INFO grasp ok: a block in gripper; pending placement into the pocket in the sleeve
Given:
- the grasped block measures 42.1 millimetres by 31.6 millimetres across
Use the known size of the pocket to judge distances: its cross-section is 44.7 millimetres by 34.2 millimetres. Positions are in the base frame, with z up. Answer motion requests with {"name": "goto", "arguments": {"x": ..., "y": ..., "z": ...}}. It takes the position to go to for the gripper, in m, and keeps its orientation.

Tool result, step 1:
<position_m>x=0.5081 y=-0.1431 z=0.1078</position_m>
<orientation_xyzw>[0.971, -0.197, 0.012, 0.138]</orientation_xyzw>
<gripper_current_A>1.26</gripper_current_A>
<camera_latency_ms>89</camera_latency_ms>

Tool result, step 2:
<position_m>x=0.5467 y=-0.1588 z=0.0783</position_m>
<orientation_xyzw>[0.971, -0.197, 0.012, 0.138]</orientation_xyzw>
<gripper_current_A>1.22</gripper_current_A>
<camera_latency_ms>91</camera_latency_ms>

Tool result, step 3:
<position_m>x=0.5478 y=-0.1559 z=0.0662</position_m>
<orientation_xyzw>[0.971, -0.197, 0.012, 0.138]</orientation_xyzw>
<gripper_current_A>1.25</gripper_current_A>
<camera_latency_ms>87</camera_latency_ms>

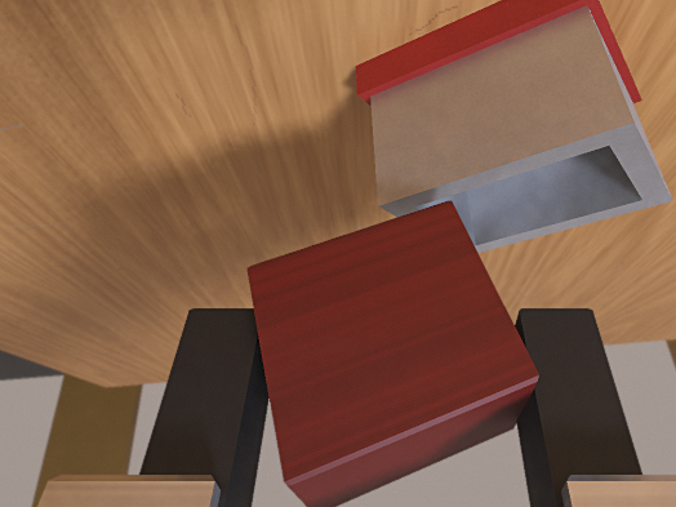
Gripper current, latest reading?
1.25 A
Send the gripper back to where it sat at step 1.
{"name": "goto", "arguments": {"x": 0.5081, "y": -0.1431, "z": 0.1078}}
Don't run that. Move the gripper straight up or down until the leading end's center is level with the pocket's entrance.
{"name": "goto", "arguments": {"x": 0.5478, "y": -0.1559, "z": 0.0540}}
